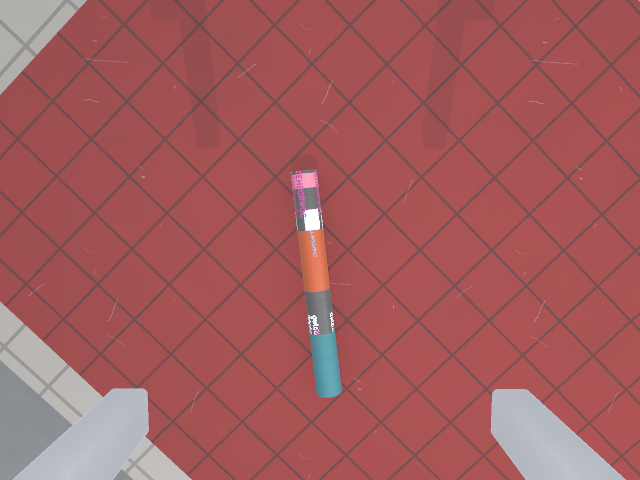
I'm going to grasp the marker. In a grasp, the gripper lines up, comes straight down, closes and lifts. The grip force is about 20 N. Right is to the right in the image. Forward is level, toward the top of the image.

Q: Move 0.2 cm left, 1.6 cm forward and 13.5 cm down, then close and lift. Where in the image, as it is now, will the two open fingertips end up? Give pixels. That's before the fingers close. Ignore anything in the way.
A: (230, 279) and (402, 279)

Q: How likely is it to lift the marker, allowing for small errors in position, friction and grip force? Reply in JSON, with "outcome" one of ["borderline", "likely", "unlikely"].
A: {"outcome": "unlikely"}
